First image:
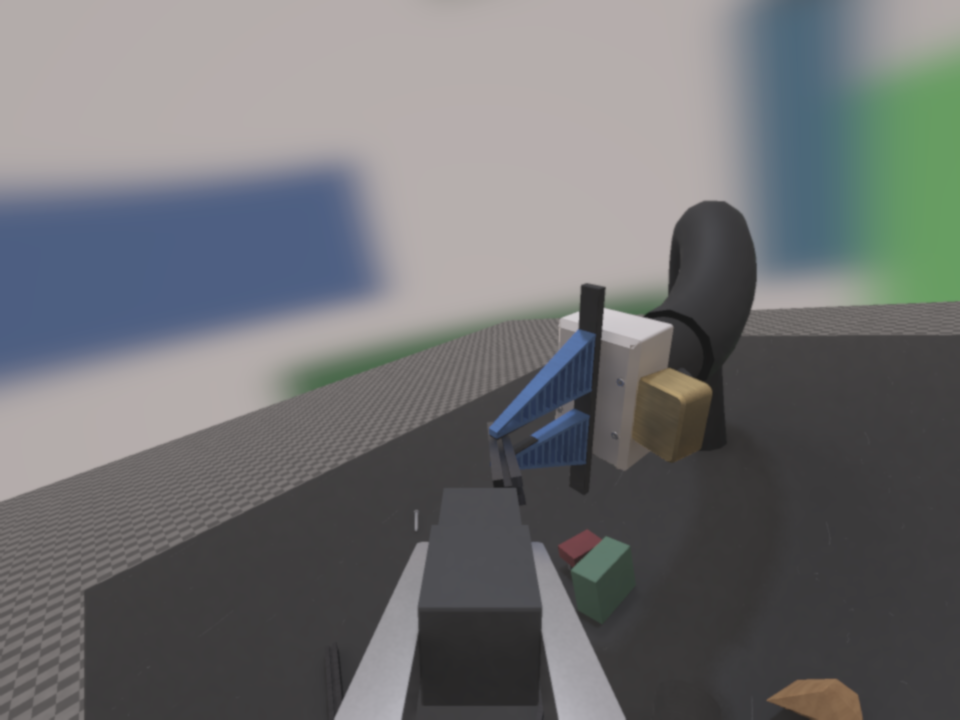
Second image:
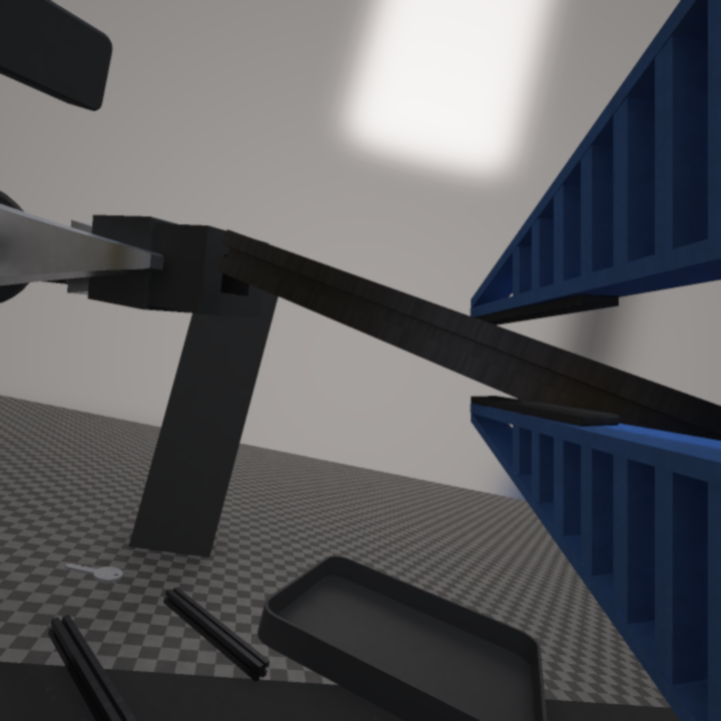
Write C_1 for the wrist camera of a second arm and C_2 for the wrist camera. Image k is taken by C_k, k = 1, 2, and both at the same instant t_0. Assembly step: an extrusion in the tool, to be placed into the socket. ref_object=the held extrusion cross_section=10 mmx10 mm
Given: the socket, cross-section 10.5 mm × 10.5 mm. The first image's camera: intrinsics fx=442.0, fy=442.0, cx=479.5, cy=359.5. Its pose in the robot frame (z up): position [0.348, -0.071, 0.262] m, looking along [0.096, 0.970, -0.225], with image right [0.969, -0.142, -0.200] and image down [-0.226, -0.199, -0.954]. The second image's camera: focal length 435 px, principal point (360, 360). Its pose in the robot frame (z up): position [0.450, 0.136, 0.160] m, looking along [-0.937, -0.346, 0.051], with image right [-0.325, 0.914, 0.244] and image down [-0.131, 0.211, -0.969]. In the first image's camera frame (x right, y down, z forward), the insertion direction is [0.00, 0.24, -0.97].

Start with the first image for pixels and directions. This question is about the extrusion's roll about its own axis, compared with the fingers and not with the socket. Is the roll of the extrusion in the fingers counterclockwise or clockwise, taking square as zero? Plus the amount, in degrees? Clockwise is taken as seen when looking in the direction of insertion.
clockwise, 6.9°
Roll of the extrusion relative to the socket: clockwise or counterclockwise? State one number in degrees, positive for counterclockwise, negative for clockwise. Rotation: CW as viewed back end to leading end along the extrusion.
-9.1
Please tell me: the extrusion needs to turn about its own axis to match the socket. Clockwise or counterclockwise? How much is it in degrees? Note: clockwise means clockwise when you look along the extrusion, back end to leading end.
counterclockwise, 9.1°
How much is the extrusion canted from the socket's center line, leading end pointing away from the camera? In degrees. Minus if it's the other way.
-11.9
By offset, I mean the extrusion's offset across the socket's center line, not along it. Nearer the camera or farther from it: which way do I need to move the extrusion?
Farther from it.
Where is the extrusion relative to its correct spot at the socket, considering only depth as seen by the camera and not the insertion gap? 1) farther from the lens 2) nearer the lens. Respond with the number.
2
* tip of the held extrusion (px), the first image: (509, 492)
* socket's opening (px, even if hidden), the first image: (479, 519)
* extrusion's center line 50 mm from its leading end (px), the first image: (501, 455)
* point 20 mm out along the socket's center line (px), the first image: (479, 487)
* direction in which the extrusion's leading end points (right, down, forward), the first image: [0.00, 0.04, -1.00]
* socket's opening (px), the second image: (236, 276)
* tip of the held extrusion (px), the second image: (234, 255)
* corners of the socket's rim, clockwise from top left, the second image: (224, 254), (251, 260), (248, 296), (220, 293)
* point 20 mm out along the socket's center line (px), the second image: (292, 282)
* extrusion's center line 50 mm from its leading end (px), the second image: (406, 323)
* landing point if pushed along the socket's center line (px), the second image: (210, 253)
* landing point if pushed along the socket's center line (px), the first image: (511, 507)
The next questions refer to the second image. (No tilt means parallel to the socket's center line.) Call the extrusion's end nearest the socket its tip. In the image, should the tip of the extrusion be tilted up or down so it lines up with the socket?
down
